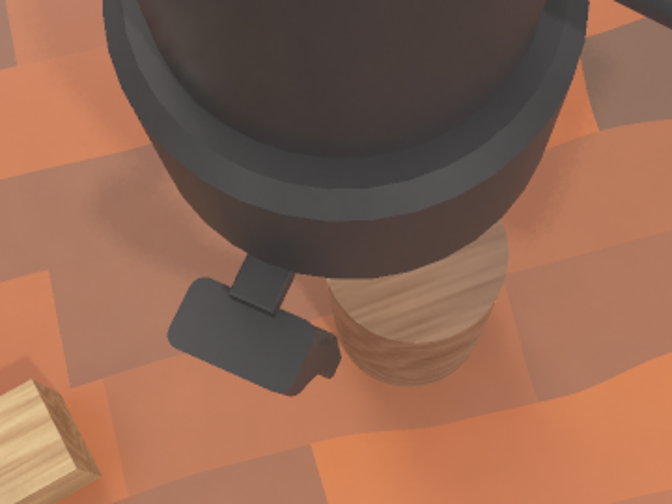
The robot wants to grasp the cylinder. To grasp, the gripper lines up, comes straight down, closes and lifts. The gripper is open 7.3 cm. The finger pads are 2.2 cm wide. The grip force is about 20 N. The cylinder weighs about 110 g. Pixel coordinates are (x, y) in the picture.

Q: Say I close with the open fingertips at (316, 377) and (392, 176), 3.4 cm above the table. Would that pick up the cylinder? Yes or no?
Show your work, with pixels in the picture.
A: Way in: clear.
The fingers overlap it by 4.9 cm from their tips.
Width at the pads: 4.9 cm
Once gripped, the pads press on it about 25° from head-on.
Weight: about 110 g
Center of mass: (412, 285), 2.0 cm horizontally from the middle of where it's gripped
The pads can hold that.
Answer: Yes
